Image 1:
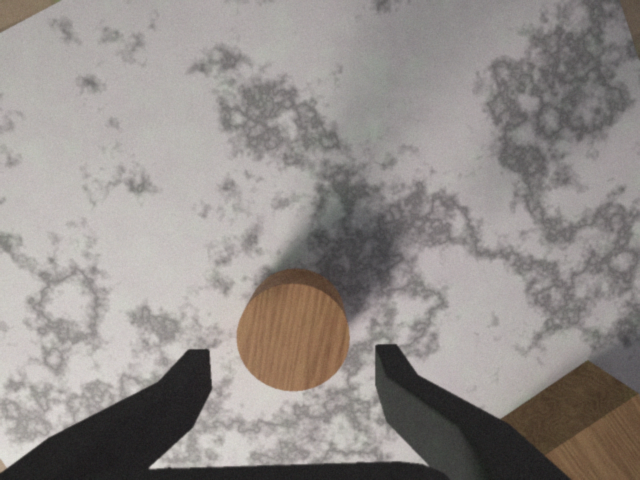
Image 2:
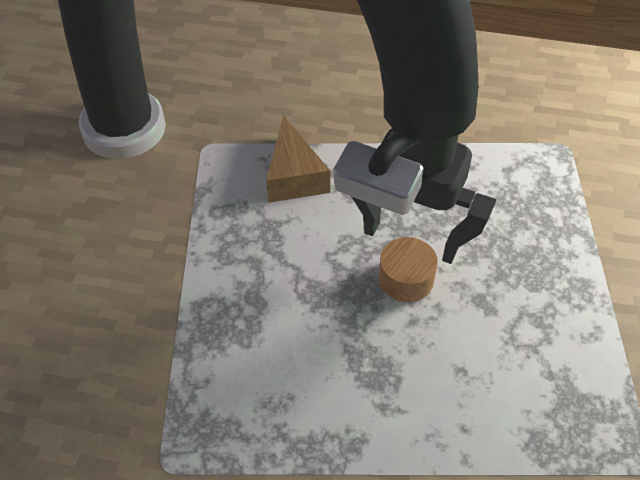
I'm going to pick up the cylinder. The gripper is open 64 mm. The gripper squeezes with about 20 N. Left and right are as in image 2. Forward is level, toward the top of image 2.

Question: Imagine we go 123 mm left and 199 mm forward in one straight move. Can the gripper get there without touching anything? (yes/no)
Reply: yes
